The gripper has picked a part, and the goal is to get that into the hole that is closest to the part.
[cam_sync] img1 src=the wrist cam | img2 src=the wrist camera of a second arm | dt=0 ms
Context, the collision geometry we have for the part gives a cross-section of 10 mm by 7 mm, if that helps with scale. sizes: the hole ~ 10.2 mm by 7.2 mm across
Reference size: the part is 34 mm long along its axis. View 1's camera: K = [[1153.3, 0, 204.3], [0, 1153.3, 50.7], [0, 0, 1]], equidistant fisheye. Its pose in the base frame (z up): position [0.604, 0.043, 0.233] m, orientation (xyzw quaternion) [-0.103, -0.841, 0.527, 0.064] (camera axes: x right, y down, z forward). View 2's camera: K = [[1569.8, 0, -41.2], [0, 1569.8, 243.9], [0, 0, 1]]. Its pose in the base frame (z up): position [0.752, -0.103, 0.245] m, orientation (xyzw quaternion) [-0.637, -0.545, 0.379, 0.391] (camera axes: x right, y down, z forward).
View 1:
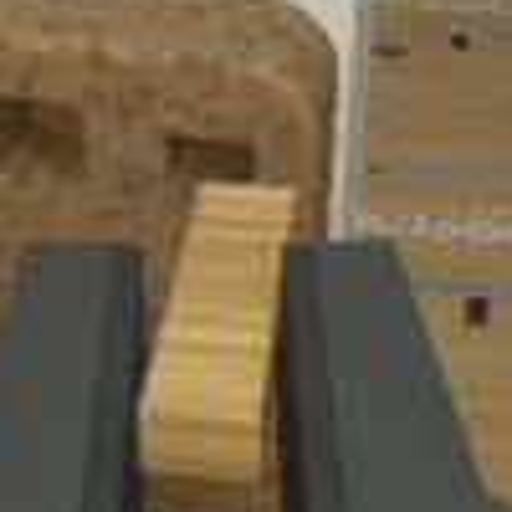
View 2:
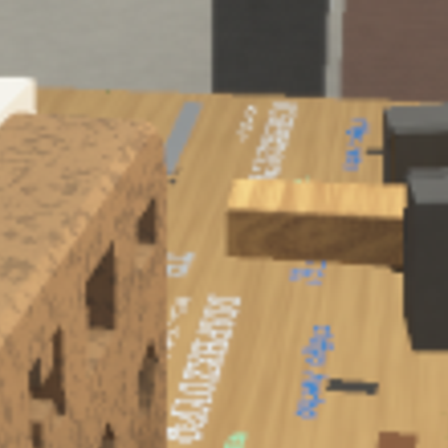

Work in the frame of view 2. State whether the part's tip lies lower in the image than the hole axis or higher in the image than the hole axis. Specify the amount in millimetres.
3.2 mm higher

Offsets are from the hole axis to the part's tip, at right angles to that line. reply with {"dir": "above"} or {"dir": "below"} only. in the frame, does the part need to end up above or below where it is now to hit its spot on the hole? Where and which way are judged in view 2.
{"dir": "below"}

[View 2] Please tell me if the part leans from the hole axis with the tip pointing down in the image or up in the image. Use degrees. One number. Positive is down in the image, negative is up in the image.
2

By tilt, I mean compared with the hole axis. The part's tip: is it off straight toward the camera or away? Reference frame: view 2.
Toward, by 4°.

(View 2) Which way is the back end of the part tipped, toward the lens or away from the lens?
Away from the lens

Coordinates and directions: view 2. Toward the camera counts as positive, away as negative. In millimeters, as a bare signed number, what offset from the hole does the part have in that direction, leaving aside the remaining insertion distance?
-5.2

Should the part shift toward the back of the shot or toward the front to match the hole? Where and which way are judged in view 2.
Toward the front
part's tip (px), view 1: (246, 213)
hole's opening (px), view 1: (209, 166)
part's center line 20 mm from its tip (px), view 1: (221, 336)
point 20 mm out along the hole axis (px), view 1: (163, 270)
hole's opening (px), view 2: (146, 234)
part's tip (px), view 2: (231, 217)
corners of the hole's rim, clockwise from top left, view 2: (155, 192), (156, 244), (136, 278), (135, 224)
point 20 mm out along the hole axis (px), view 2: (309, 250)
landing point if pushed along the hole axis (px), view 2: (157, 210)
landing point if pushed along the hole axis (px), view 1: (263, 166)

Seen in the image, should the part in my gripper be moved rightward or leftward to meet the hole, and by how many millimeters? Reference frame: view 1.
Leftward, 5.5 mm
